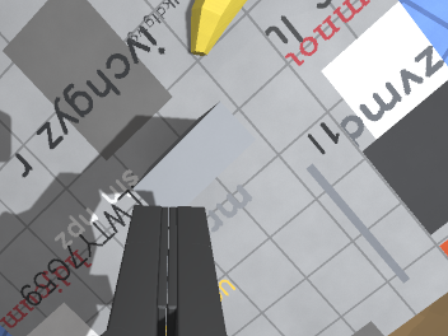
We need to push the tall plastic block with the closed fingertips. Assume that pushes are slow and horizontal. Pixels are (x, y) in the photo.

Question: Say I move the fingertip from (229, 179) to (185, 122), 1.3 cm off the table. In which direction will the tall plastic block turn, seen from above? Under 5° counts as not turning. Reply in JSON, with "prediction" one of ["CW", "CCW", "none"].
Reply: {"prediction": "CCW"}
